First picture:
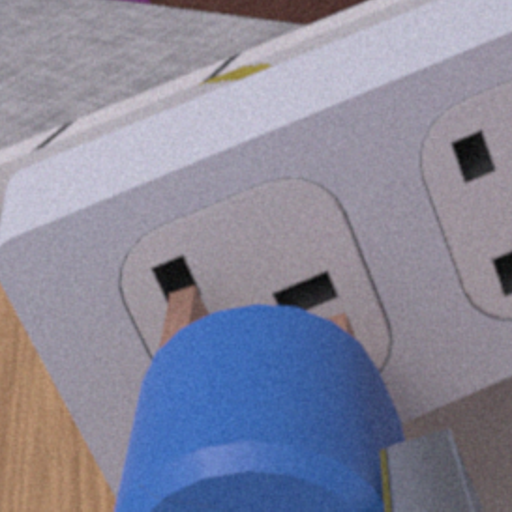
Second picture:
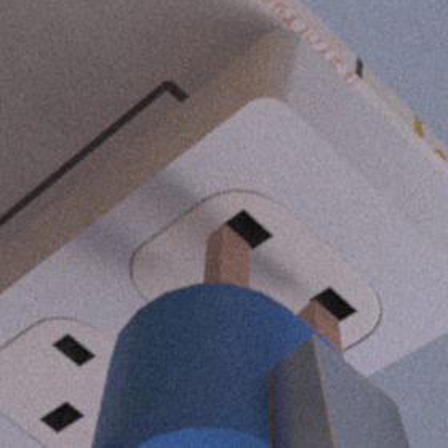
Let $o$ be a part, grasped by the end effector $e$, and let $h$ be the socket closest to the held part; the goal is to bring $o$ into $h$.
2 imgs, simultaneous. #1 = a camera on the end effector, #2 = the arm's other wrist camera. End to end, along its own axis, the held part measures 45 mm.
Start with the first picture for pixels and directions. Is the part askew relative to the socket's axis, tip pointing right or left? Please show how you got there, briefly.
Tip at [278, 343]
30 mm back along its center line: [272, 494]
If it were straight, that would be at [315, 480]
The difference has a component of 45.5 px left
At about 8.11 px/mm, that's 45.5 / 8.11 = 5.6 mm
Its back end leans asin(5.6 / 30) = 11° that way, so its tip points right
=> Right
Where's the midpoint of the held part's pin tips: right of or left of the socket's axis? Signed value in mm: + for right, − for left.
1.4
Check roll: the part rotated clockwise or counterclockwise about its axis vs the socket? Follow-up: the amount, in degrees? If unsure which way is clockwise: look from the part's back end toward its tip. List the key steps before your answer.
Across its tip, its midline runs from [207, 365] to [350, 320]
Matched to the socket, that would run from [206, 364] to [350, 321]
So it's rolled about 1° counterclockwise
=> Counterclockwise, 1°
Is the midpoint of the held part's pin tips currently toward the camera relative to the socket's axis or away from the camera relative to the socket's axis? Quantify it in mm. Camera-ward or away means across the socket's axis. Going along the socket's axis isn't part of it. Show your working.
The first picture: tip at [278, 343], socket at [260, 314]
The second picture: tip at [235, 310], socket at [253, 292]
Let g be the gap along the axis, d the offset away from the first picture's camera, and s the offset to the right in the first picture
s ≈ 1.4 mm
In the first picture it looks 4.8 mm out along the axis: 0.54 g + 0.84 d - 0.01 s = 4.8
In the second picture it looks 3.5 mm out along the axis: 0.7 g - 0.5 d + 0.51 s = 3.5
Solving: g = 5.5 mm, d = 2.2 mm
=> Away, 2.2 mm
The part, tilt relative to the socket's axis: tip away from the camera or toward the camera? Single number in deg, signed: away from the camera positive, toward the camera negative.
-1
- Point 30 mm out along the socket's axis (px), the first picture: [292, 441]
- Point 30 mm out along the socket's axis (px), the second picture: [226, 432]
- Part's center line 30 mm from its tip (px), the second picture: [231, 440]
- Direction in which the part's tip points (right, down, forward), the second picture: [0.00, -0.34, 0.94]
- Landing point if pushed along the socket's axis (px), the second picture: [240, 287]
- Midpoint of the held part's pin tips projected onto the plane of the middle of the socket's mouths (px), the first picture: [272, 323]
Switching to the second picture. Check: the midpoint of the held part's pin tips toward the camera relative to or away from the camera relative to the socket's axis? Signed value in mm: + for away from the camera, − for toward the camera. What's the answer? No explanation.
-0.5
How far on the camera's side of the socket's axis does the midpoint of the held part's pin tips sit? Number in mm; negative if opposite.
0.5
